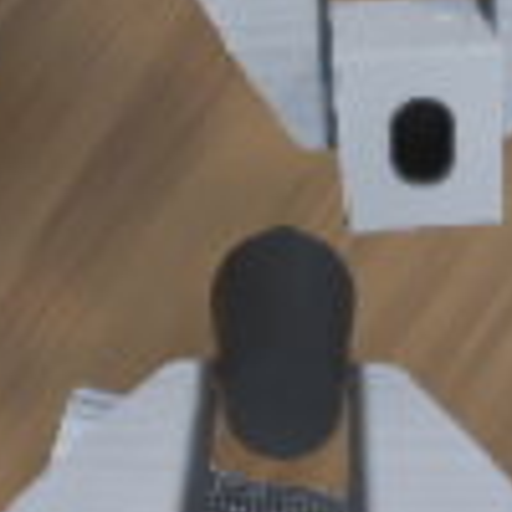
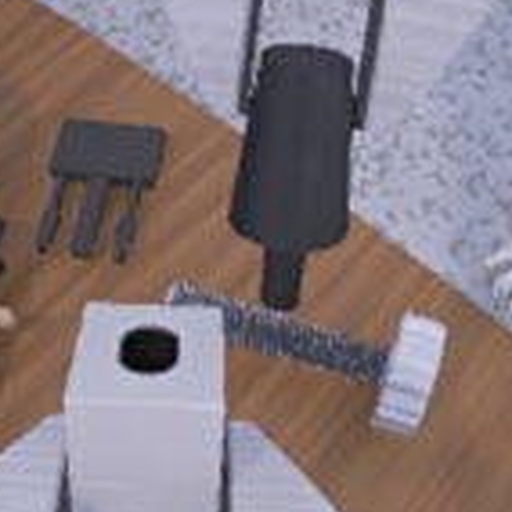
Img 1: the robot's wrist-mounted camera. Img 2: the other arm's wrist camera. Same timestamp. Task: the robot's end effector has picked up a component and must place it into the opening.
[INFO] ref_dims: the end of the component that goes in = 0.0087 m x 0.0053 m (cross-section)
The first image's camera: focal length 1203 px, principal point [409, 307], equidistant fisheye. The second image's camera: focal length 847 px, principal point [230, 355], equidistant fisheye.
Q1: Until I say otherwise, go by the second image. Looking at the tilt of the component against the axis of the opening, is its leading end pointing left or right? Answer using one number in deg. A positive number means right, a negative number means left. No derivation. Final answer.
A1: -1
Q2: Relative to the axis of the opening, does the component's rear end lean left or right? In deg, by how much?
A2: right, 1°
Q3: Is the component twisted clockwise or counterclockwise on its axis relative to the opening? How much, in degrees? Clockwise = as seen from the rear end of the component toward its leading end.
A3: clockwise, 4°
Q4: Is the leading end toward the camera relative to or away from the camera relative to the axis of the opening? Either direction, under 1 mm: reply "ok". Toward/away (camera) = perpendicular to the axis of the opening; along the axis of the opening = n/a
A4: away
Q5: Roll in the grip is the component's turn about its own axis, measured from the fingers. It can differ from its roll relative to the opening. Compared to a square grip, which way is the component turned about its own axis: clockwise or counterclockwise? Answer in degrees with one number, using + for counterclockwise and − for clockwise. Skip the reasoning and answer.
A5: 1
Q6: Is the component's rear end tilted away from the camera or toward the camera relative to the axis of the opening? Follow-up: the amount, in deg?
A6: toward, 3°
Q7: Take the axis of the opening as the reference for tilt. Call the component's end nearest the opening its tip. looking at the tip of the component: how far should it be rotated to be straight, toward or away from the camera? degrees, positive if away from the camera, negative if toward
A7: -3°
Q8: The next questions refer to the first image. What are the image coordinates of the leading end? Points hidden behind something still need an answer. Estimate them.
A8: [282, 259]
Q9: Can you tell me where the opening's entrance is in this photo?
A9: [422, 142]
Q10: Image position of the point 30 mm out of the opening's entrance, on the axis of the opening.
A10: [461, 264]
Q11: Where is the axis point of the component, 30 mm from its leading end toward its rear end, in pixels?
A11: [283, 392]
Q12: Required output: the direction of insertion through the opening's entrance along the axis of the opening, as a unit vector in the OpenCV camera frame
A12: [-0.10, -0.48, 0.87]
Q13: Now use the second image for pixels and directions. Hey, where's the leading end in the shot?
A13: [279, 295]
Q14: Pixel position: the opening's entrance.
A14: [149, 349]
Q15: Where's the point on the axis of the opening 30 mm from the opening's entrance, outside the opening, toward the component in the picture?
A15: [154, 104]
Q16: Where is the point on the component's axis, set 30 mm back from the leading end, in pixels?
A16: [305, 76]
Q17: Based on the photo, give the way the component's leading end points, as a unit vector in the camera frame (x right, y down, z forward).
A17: [-0.07, 0.80, 0.59]
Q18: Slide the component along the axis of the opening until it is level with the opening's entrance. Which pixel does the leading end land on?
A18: [279, 302]
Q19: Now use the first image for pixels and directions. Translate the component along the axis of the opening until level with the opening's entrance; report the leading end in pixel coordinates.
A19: [282, 255]
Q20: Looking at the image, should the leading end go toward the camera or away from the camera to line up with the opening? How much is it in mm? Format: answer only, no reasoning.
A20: toward, 11.1 mm
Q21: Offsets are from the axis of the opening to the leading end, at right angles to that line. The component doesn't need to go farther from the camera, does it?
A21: No, it doesn't.
